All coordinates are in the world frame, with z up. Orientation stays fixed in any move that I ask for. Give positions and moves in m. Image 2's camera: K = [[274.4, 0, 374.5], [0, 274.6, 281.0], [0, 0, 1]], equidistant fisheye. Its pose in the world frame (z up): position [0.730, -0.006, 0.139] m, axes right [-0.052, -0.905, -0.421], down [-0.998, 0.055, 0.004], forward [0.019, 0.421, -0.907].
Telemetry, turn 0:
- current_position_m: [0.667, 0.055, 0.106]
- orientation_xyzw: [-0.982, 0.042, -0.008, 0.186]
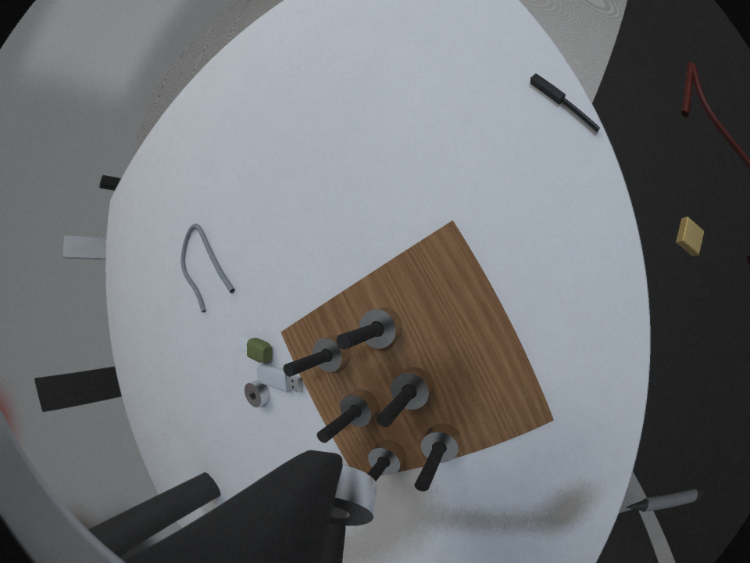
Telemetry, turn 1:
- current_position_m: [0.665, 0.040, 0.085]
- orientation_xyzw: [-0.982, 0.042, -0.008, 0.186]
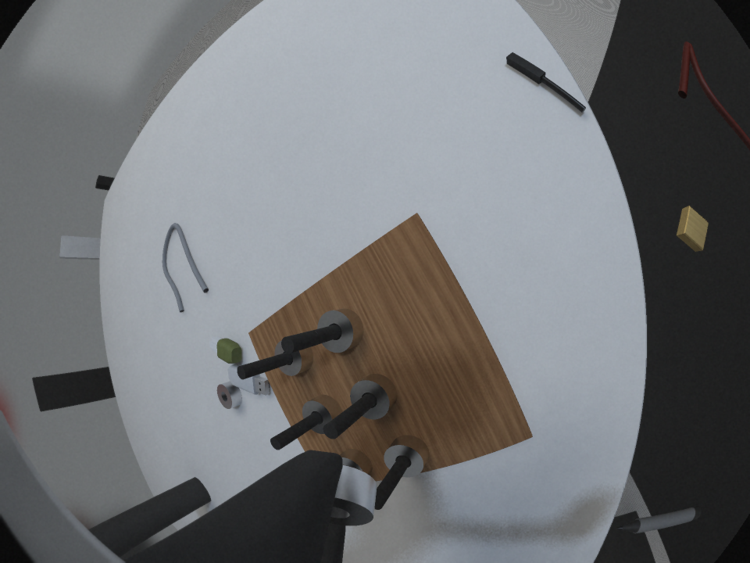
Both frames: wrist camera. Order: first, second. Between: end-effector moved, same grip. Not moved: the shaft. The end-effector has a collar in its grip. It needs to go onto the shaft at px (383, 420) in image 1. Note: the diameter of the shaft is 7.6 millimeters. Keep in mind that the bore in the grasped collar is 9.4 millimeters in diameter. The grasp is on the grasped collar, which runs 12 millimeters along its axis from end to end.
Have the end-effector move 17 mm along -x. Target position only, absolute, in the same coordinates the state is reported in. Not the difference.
[0.648, 0.040, 0.085]
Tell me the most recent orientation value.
[-0.982, 0.042, -0.008, 0.186]
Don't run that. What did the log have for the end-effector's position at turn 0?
[0.667, 0.055, 0.106]
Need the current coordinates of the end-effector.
[0.665, 0.040, 0.085]
